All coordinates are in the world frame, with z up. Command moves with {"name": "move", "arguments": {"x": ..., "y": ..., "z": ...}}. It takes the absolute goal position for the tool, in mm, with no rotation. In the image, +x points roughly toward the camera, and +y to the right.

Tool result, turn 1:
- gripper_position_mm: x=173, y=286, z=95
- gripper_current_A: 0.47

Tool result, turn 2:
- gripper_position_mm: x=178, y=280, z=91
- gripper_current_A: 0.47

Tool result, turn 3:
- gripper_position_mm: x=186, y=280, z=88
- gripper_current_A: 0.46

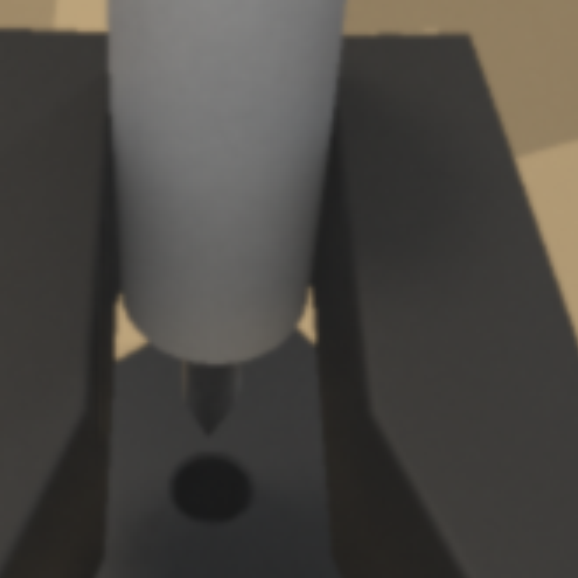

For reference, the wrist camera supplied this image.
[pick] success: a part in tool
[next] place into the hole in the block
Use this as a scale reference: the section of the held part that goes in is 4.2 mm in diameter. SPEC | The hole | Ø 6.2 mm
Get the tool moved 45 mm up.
{"name": "move", "arguments": {"x": 186, "y": 280, "z": 133}}
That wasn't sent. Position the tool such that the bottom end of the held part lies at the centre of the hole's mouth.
{"name": "move", "arguments": {"x": 188, "y": 280, "z": 82}}
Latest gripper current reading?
0.46 A
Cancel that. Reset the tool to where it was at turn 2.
{"name": "move", "arguments": {"x": 178, "y": 280, "z": 91}}
